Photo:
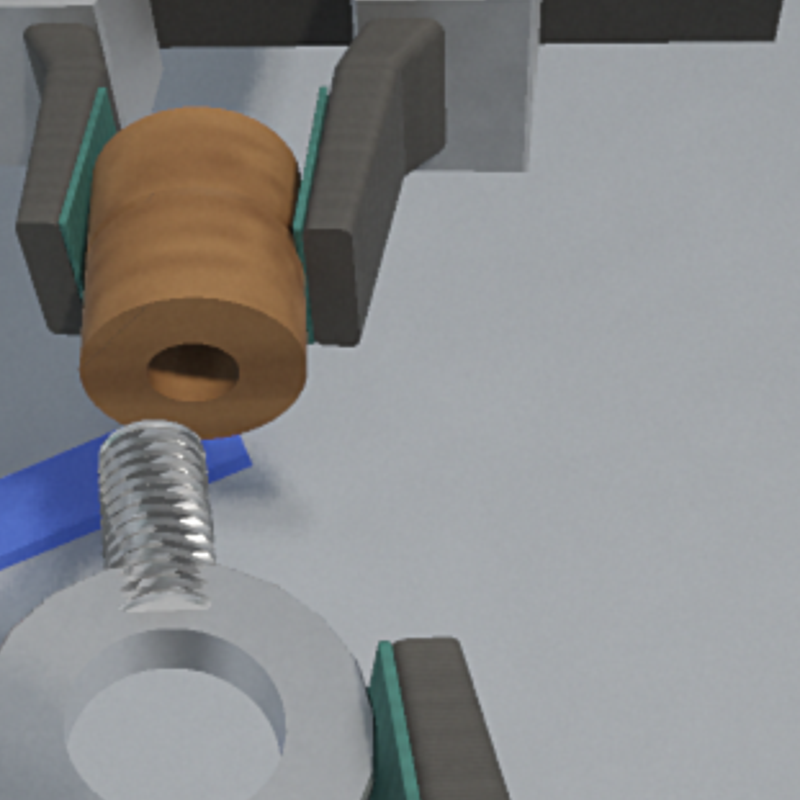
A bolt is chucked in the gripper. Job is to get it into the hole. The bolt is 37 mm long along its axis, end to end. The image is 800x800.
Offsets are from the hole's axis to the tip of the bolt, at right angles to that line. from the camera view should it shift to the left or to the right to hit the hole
to the right

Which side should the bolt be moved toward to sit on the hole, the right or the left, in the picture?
right

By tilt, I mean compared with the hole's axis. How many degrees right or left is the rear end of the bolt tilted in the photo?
4.9° right.

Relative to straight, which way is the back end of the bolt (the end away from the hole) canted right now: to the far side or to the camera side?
Camera side

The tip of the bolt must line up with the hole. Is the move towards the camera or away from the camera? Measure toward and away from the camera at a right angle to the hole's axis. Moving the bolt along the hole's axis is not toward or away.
Away

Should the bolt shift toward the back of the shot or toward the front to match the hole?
Toward the back

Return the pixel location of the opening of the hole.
(192, 373)

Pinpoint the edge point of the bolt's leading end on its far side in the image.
(151, 486)

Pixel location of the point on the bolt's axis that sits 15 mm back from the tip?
(164, 623)

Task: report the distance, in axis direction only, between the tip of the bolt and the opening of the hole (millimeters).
20

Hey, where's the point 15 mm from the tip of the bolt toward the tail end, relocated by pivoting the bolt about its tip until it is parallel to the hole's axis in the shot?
(145, 633)

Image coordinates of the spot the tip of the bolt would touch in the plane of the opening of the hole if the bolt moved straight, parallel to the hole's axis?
(158, 246)
